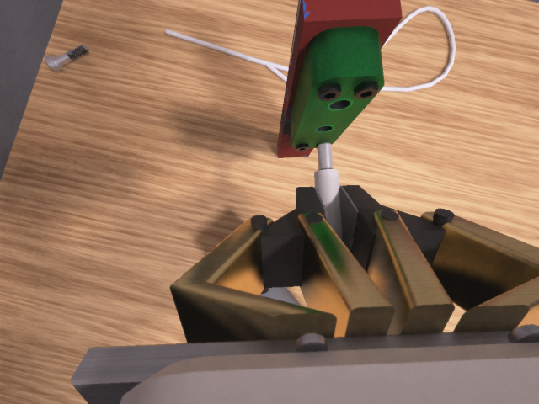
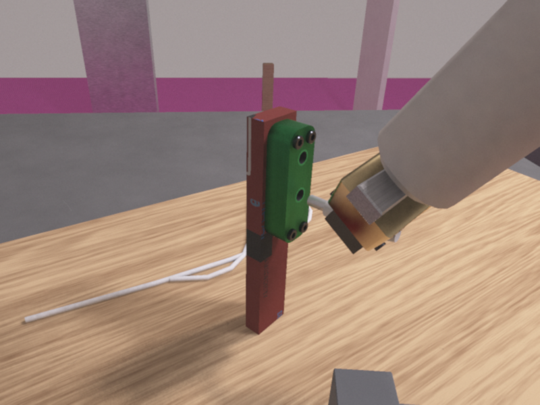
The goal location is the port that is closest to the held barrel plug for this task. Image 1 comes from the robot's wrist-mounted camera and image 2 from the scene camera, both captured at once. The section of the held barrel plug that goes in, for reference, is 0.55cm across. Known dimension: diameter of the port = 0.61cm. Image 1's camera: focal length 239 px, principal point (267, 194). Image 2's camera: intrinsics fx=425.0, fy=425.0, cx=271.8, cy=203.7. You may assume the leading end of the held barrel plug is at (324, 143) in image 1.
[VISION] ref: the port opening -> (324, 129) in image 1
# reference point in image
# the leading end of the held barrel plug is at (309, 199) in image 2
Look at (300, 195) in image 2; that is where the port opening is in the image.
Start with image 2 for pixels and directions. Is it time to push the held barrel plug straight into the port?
Yes. It's lined up and straight, so slide it straight in.
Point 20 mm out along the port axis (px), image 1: (328, 179)
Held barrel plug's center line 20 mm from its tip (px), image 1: (327, 195)
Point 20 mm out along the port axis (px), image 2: (334, 209)
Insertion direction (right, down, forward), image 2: [-0.77, -0.34, 0.55]
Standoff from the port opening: 5.8 mm
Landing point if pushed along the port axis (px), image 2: (299, 195)
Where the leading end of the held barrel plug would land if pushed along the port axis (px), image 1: (322, 129)
